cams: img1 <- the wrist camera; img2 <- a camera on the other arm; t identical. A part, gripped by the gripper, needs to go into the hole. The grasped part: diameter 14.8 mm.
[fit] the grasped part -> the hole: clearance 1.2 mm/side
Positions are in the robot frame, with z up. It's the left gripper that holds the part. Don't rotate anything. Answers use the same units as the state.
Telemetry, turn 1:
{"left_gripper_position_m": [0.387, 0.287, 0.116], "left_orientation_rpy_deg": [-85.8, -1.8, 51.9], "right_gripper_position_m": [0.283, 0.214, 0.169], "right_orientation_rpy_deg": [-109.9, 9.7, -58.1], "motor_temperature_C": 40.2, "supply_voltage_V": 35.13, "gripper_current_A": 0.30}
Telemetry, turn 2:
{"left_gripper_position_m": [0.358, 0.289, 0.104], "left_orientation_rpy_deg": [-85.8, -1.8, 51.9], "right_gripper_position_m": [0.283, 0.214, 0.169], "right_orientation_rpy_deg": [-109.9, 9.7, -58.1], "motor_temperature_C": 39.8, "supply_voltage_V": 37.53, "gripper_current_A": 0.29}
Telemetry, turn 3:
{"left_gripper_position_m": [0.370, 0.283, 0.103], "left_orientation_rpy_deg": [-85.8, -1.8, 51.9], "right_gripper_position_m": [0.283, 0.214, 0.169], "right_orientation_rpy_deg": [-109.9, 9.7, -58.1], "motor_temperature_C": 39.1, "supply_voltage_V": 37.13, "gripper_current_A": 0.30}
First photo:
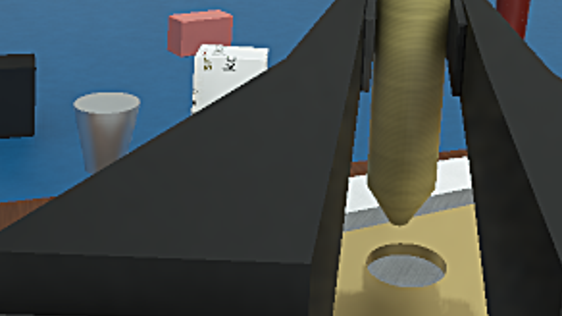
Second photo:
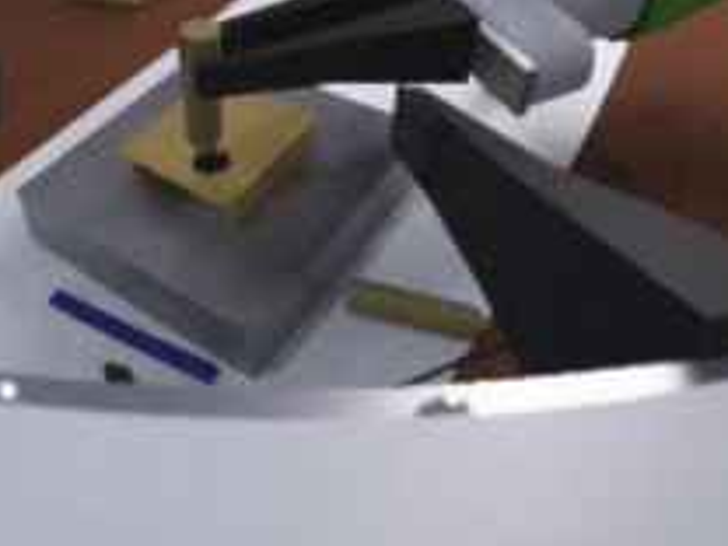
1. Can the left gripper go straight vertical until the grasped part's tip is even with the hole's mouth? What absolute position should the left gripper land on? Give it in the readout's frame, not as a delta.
[0.370, 0.283, 0.095]
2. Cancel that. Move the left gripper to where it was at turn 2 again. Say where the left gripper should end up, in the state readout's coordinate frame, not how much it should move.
[0.358, 0.289, 0.104]
